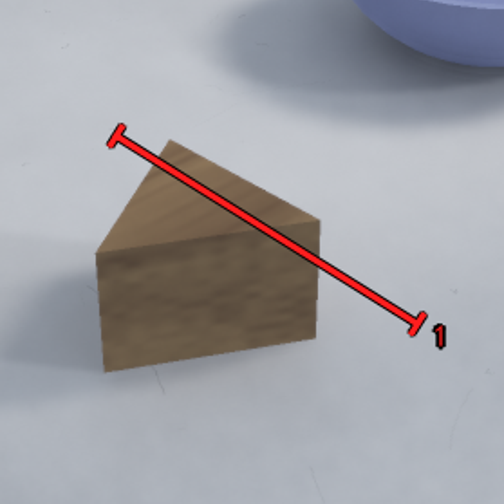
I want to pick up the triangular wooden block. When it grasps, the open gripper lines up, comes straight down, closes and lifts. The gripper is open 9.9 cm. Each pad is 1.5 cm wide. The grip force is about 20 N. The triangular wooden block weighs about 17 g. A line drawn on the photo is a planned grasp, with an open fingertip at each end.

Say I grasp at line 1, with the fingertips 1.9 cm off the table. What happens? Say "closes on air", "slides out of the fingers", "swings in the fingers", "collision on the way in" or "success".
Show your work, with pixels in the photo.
Open fingertips: (116, 135) and (417, 324)
Way in: clear.
The fingers overlap it by 1.2 cm from their tips.
Width at the pads: 4.5 cm
Once gripped, the pads press on it head-on.
Weight: about 17 g
Center of mass: (196, 261), 1.3 cm horizontally from the middle of where it's gripped
The pads can hold that.
Answer: success
